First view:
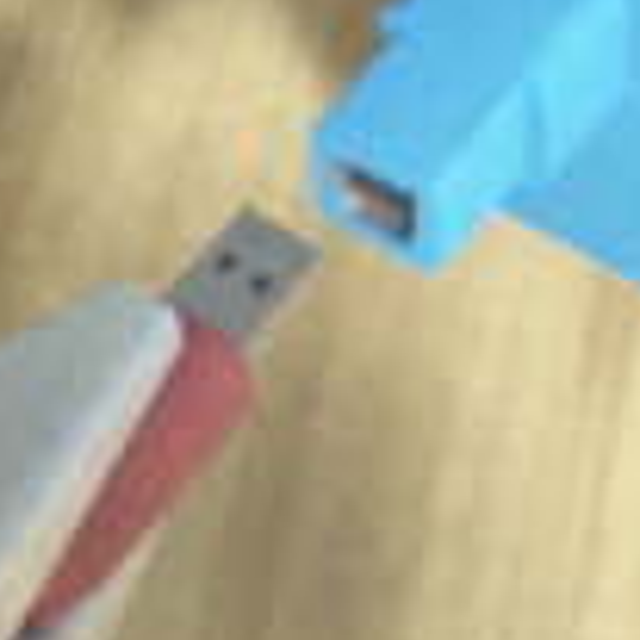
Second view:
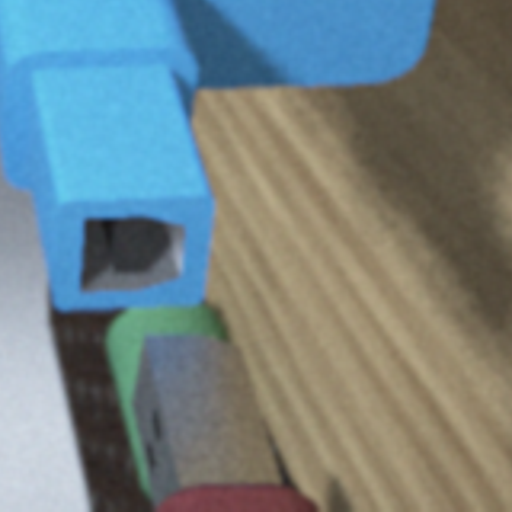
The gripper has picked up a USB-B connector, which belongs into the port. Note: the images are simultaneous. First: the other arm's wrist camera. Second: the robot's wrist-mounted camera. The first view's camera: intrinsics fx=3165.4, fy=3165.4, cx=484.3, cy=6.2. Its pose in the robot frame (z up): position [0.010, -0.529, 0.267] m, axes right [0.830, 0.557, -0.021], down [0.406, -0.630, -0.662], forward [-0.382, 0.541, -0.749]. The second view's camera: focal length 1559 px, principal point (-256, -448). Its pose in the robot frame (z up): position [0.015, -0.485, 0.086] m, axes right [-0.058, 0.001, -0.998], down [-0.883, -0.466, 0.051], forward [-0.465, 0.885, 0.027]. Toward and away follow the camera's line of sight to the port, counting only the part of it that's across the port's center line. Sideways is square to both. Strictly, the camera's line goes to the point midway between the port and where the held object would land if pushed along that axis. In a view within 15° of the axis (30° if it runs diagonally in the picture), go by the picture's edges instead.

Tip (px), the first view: (286, 252)
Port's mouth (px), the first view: (374, 203)
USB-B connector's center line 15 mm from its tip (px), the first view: (174, 378)
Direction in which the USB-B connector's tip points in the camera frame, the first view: [0.56, -0.62, 0.54]
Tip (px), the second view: (185, 367)
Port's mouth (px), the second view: (132, 254)
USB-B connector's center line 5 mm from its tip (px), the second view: (202, 432)
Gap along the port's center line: 6.4 mm
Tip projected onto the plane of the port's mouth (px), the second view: (165, 291)
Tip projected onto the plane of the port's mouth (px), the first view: (332, 200)
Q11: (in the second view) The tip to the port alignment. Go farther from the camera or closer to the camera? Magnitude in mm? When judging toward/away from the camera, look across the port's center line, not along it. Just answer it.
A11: Closer, 5.0 mm
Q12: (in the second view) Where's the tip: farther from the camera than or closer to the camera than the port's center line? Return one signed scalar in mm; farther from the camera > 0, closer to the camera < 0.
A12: 5.0
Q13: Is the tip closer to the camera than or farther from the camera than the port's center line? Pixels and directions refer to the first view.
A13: Farther
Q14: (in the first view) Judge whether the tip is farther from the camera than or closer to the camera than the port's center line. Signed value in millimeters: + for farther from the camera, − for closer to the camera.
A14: 4.5
